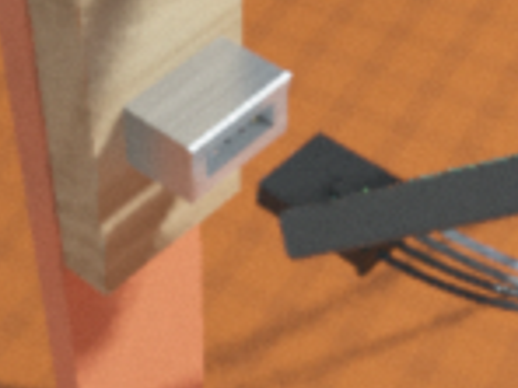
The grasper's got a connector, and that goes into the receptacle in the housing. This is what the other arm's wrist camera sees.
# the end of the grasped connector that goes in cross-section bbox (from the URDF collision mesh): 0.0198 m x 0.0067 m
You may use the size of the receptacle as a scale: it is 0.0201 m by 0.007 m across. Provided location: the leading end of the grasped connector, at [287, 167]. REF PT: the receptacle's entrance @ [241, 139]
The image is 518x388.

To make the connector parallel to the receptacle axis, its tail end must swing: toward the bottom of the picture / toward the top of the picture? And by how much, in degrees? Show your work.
Leading end at [287, 167]
10 mm back along its center line: [327, 191]
If it were straight, that would be at [326, 191]
The difference has a component of 0.2 px toward the top of the picture
At about 5.11 px/mm, that's 0.2 / 5.11 = 0.0 mm
Its tail end leans asin(0.0 / 10) = 0° that way
=> 0 degrees

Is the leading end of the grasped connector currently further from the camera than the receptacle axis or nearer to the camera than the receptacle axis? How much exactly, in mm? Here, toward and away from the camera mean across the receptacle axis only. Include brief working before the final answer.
Leading end at [287, 167], receptacle at [241, 139]
Gap along the axis ≈ 6.8 mm
Pushed straight in, it lands at [262, 151]
Its miss has a component of 23.9 px further from the camera
Scale that way ≈ 2.32 px/mm
Offset = 23.9 / 2.32 = 10.3 mm
=> 10.3 mm further

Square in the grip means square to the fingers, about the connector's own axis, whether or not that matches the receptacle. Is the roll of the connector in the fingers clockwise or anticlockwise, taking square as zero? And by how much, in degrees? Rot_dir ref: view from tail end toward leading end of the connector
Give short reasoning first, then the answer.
Across its leading end, its midline runs from [255, 194] to [319, 141]
Square in the fingers, that would run from [259, 173] to [313, 161]
So it's rolled about 29° anticlockwise
=> 29 degrees anticlockwise

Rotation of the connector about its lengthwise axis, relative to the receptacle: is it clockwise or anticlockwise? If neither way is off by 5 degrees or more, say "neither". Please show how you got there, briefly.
Across its leading end, its midline runs from [255, 194] to [319, 141]
Matched to the receptacle, that would run from [255, 194] to [319, 141]
So it's rolled about 0°
=> neither
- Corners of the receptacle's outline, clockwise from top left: [206, 153], [275, 100], [274, 125], [207, 179]
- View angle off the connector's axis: 64 degrees
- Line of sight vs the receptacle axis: 62 degrees
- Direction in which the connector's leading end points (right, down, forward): [-0.71, -0.49, 0.50]
